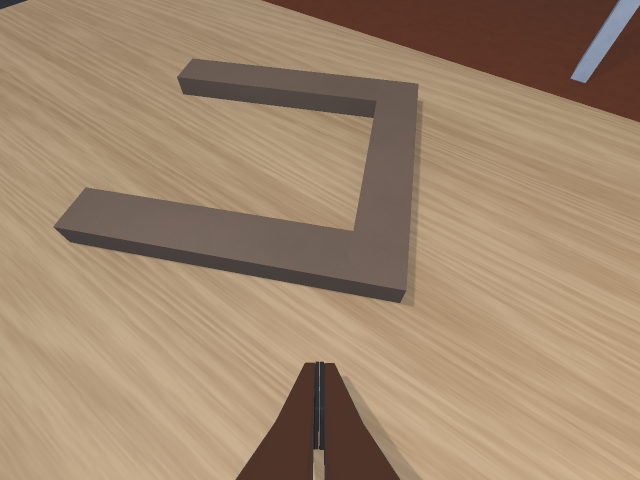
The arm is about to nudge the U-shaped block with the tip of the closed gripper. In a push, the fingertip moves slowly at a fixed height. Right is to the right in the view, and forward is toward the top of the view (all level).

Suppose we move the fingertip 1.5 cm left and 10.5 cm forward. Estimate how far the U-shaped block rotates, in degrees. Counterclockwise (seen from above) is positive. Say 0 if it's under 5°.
0

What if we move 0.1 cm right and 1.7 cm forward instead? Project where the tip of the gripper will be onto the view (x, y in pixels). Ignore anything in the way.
(322, 333)

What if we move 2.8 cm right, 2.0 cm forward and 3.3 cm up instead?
(407, 291)

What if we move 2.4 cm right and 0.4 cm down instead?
(382, 380)
